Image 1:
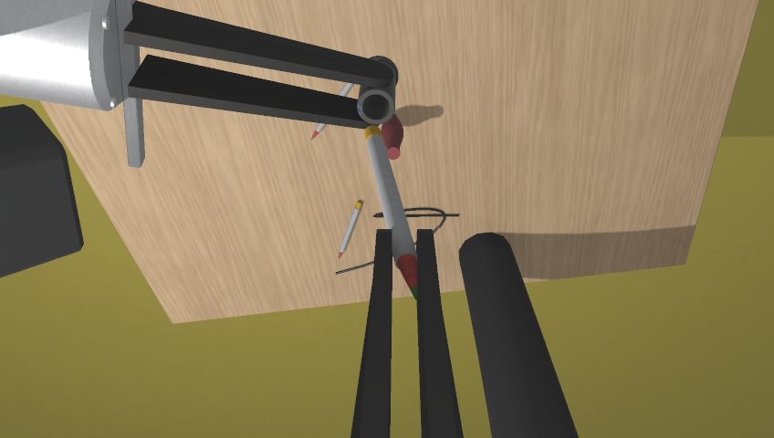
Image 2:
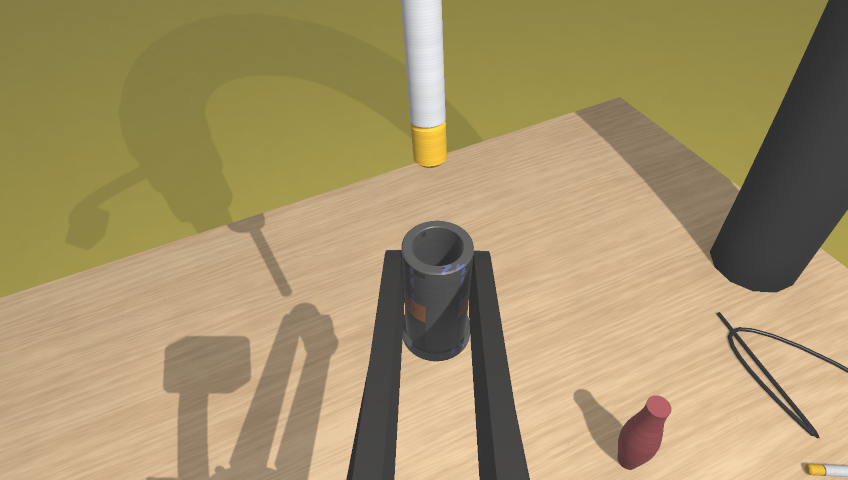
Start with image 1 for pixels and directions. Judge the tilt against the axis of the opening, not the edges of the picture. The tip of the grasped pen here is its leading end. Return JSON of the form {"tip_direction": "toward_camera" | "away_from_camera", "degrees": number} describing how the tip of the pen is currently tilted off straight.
{"tip_direction": "away_from_camera", "degrees": 2}

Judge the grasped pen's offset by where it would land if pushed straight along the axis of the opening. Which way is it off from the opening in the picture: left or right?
Left

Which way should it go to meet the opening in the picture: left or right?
Right

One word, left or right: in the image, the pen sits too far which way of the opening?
left

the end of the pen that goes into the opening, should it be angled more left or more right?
right

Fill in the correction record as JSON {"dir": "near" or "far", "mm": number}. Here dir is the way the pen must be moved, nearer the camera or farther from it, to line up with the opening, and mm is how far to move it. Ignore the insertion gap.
{"dir": "far", "mm": 2.1}

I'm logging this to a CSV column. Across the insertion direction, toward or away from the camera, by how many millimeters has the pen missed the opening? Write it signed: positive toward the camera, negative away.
2.1
